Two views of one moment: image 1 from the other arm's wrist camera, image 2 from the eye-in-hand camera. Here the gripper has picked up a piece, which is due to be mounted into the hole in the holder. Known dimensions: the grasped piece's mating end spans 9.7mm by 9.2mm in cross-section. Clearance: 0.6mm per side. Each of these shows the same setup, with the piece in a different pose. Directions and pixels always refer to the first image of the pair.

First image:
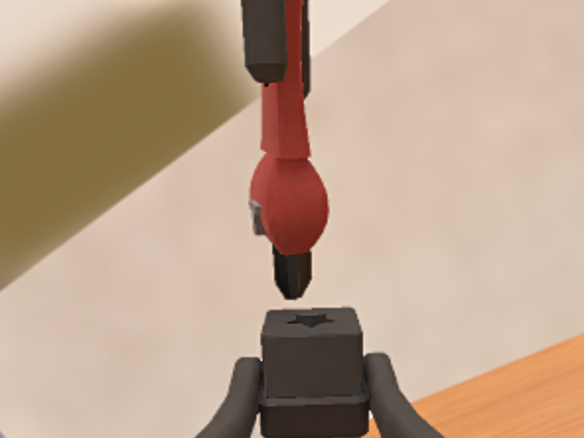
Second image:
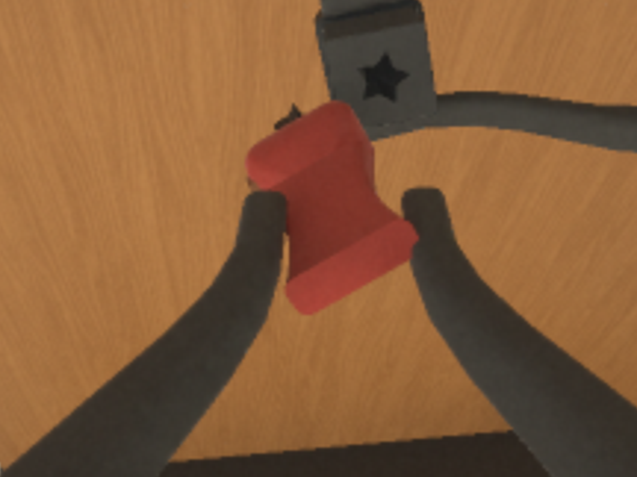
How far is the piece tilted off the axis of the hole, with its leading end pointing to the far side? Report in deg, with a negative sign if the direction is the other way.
8

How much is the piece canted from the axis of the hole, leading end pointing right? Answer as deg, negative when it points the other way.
0

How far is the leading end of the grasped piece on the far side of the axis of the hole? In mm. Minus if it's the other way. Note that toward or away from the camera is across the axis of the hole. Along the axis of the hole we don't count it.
20.3
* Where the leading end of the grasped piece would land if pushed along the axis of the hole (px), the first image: [293, 299]
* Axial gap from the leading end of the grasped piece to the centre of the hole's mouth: 0.4 mm

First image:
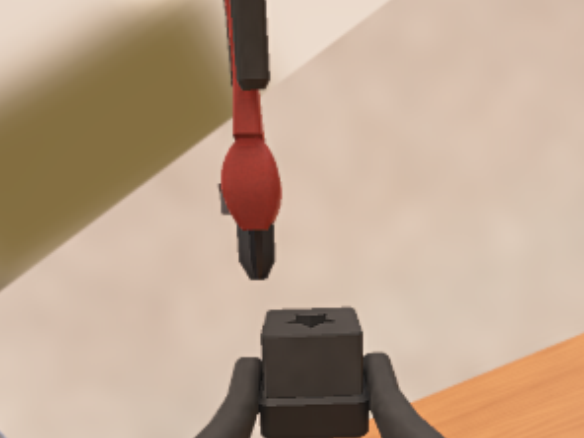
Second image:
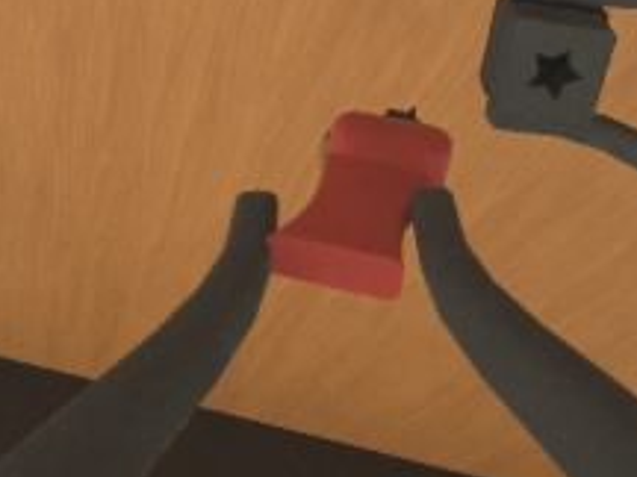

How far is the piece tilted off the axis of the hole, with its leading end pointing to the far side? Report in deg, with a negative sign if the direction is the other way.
-10

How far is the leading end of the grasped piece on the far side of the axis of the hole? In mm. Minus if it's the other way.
29.6
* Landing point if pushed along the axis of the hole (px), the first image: [259, 292]
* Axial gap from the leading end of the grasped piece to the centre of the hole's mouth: 3.5 mm
